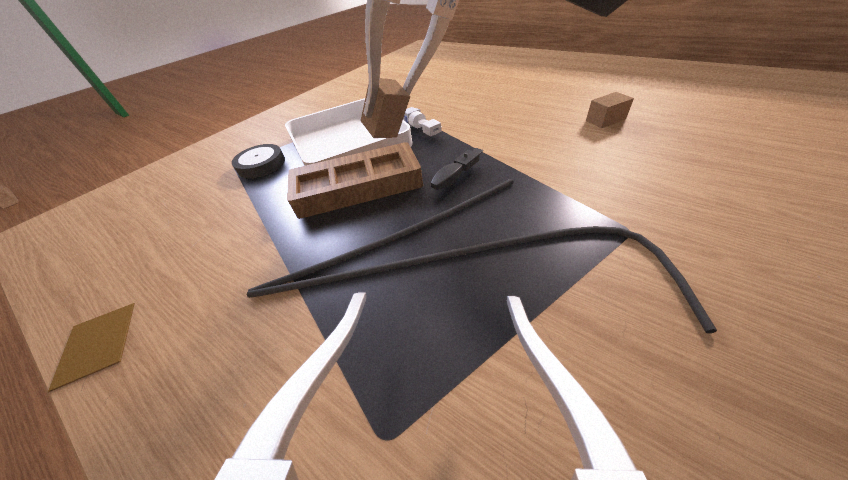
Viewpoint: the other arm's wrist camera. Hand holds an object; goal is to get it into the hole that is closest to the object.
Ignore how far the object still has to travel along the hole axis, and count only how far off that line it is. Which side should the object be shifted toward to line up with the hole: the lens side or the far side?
the far side
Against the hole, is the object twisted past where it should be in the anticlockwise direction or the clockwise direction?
anticlockwise
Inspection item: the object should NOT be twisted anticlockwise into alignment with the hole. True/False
True
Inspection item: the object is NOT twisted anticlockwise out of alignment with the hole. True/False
False
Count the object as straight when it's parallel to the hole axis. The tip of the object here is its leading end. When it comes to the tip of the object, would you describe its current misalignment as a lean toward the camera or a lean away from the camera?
Away
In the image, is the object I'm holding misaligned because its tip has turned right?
No
